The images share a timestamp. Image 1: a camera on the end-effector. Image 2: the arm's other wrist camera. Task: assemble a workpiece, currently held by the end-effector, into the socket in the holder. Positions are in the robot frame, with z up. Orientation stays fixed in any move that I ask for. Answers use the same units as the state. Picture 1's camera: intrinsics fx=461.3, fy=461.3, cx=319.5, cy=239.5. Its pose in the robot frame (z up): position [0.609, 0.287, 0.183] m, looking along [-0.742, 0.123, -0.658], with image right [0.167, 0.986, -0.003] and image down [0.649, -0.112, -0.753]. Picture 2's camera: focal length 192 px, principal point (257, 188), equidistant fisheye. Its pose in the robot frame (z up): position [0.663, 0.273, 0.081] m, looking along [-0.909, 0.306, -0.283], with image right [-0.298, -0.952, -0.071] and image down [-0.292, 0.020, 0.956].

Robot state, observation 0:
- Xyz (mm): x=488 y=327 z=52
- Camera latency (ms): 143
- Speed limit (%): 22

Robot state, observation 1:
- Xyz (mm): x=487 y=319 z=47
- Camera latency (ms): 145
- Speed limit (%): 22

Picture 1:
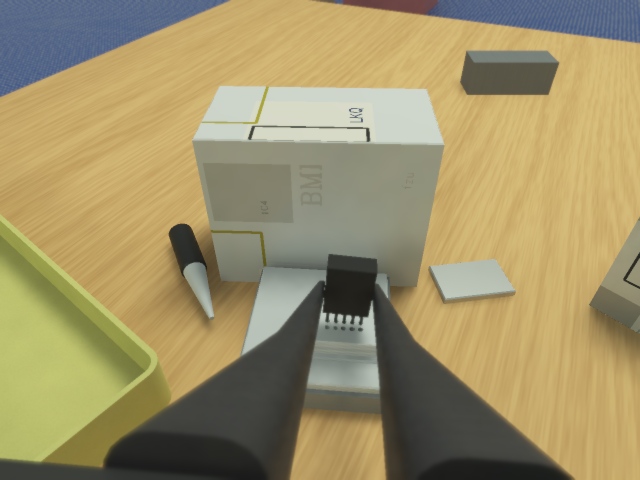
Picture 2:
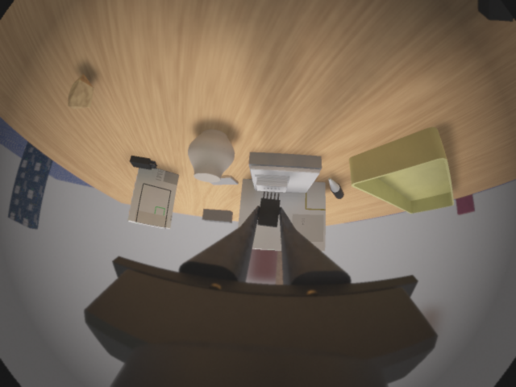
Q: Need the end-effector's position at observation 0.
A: x=488 y=327 z=52
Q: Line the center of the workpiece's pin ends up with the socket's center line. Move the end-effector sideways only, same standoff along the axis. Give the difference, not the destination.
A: x=0 y=0 z=0
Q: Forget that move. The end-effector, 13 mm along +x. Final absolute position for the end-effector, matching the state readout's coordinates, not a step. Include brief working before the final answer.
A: Now at x=487 y=319 z=47
Move by x=13 y=0 z=0
x: 487 + 13 = 500
y: 319 + 0 = 319
z: 47 + 0 = 47
Answer: x=500 y=319 z=47
